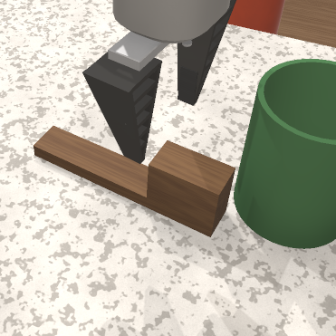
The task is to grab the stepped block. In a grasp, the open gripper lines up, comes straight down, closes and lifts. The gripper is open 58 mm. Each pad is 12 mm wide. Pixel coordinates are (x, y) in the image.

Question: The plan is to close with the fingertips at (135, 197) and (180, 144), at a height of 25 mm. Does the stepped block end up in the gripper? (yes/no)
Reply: yes
